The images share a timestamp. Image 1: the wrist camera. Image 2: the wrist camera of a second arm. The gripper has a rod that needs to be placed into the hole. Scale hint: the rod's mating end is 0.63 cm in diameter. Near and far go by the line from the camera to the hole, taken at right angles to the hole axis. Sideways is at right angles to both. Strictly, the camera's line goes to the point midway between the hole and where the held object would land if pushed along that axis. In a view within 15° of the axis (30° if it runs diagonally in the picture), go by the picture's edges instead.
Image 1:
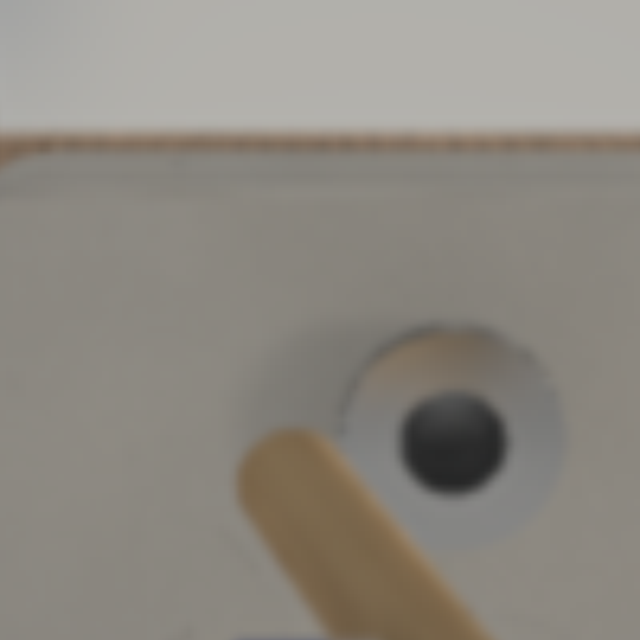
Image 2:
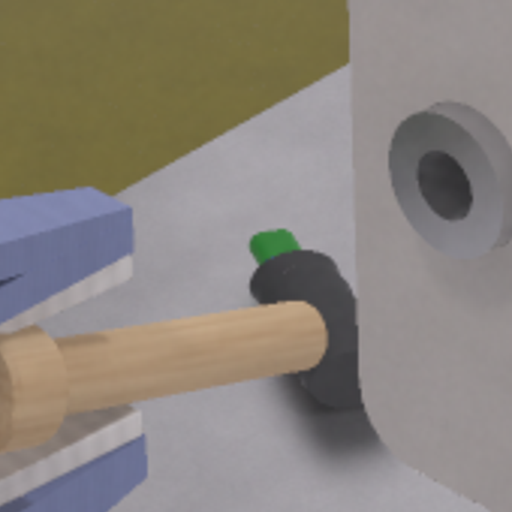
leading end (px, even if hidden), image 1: (285, 474)
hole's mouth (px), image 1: (453, 443)
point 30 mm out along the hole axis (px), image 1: (471, 588)
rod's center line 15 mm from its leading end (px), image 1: (367, 585)
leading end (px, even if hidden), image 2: (304, 334)
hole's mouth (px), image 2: (444, 185)
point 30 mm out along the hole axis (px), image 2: (206, 297)
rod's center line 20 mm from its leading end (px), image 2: (166, 358)
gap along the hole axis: 16.4 mm
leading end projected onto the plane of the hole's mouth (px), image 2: (428, 272)
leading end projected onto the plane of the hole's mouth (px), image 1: (296, 408)

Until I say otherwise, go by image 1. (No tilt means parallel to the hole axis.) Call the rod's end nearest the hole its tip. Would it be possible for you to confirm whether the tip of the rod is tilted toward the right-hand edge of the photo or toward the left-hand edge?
It is tilted toward the left-hand edge.

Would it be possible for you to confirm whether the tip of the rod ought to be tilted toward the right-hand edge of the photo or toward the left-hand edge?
It ought to be tilted toward the right-hand edge.

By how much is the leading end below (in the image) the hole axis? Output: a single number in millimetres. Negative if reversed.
-2.3

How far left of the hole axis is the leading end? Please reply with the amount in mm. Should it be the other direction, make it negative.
+10.0

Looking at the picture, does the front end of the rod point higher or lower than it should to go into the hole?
higher

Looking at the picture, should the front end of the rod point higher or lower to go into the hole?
lower

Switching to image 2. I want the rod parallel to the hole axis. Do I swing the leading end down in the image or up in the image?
up

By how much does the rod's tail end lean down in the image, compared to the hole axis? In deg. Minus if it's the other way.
-10.0
